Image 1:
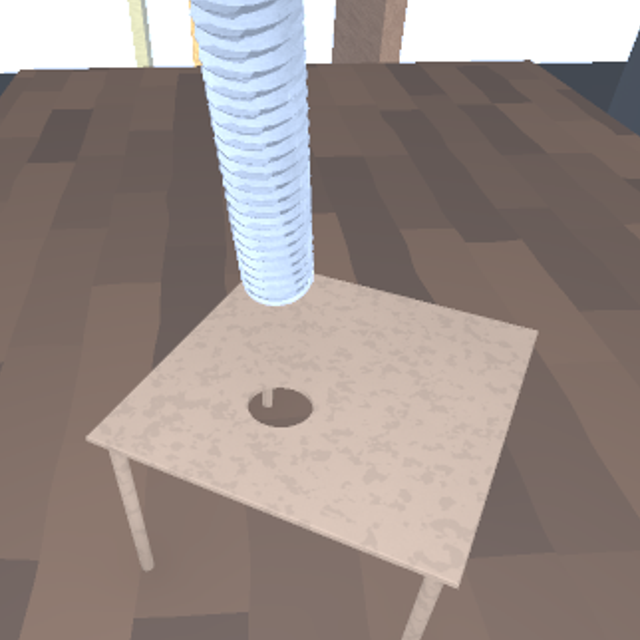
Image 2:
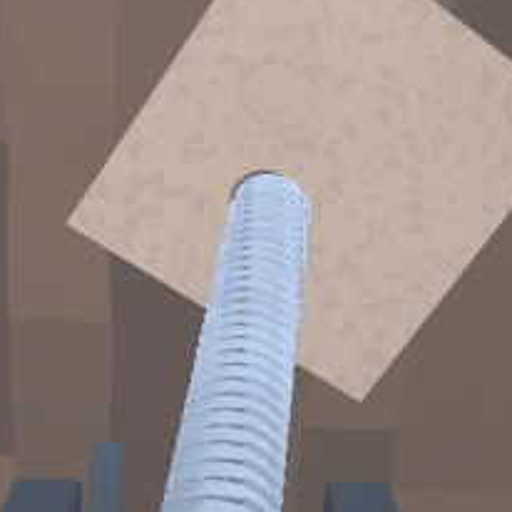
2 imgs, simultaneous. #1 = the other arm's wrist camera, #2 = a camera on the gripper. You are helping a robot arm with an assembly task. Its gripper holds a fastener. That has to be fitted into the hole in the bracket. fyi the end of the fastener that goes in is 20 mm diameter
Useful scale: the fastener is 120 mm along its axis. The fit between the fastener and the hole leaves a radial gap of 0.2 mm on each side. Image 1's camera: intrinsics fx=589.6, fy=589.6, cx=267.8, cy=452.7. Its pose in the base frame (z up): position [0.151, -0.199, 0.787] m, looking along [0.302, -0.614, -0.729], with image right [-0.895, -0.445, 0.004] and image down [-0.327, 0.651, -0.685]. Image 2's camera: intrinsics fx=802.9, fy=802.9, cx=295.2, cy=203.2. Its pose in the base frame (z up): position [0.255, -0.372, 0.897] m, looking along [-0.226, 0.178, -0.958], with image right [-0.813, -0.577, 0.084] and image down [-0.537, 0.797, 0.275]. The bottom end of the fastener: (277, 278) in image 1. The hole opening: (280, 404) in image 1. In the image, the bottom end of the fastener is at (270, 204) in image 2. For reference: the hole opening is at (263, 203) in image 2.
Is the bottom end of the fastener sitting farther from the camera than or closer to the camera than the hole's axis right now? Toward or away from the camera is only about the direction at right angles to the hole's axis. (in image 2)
Closer
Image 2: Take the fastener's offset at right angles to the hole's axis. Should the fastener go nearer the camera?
No
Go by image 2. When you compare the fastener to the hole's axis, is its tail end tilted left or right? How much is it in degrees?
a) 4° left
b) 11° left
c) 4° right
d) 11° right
b
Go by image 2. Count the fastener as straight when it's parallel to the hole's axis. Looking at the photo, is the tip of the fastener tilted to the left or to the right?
To the right.
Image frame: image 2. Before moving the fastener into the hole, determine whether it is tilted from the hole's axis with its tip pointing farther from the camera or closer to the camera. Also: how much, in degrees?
Closer, 17°
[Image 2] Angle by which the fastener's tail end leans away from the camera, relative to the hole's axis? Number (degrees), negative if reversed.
17
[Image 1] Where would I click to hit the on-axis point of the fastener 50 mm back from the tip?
(258, 109)
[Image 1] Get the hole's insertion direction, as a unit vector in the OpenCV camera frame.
[0.00, 0.68, 0.73]
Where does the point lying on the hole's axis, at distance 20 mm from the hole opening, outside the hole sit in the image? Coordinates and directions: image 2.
(266, 223)
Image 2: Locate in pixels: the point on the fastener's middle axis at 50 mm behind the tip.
(248, 344)
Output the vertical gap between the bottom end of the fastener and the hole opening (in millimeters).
37.4 mm
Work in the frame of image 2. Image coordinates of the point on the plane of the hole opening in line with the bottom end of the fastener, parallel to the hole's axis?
(264, 170)
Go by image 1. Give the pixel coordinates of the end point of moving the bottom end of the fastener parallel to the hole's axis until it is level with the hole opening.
(276, 383)
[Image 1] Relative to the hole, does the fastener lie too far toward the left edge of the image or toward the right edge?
It lies too far toward the left edge.
